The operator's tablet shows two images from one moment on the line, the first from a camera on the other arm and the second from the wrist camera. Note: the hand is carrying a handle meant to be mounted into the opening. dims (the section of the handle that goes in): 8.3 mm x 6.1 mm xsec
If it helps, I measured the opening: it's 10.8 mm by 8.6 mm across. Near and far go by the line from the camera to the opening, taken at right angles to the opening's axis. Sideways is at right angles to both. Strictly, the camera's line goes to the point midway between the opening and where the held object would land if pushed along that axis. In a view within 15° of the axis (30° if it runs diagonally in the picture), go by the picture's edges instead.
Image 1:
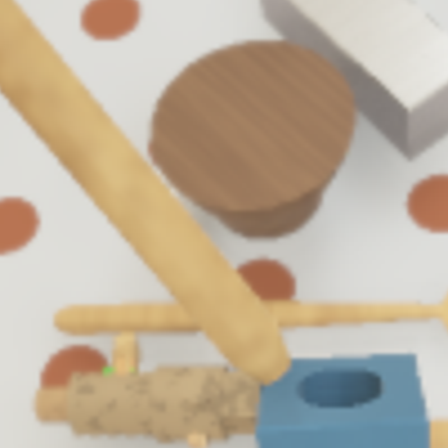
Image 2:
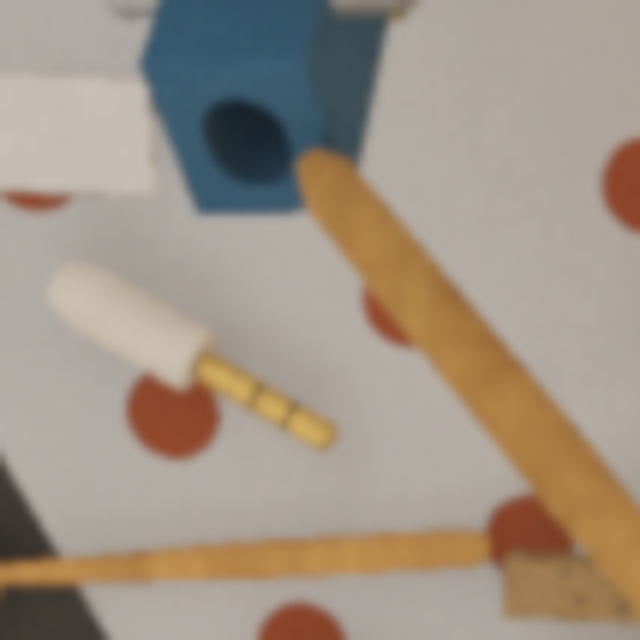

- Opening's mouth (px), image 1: (340, 387)
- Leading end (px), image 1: (277, 370)
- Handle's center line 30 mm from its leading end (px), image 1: (83, 137)
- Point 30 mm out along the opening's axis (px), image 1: (324, 81)
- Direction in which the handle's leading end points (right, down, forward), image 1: [0.61, 0.71, 0.35]
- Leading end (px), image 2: (315, 170)
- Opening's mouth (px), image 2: (248, 143)
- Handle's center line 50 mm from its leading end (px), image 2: (559, 465)
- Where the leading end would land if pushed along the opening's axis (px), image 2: (317, 163)
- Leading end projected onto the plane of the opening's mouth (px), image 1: (278, 381)
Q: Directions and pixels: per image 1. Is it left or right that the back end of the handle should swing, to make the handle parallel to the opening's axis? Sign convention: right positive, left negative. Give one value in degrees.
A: 34
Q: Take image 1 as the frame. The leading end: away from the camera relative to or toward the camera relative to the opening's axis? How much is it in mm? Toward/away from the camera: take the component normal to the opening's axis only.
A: Away, 2.8 mm
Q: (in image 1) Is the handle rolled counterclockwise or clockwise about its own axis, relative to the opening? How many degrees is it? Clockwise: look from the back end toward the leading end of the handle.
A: Counterclockwise, 3 degrees
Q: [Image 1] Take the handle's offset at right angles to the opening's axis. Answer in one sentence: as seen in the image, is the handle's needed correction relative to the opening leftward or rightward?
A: Its needed correction is rightward.
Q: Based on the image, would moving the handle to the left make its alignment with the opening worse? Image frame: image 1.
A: Yes
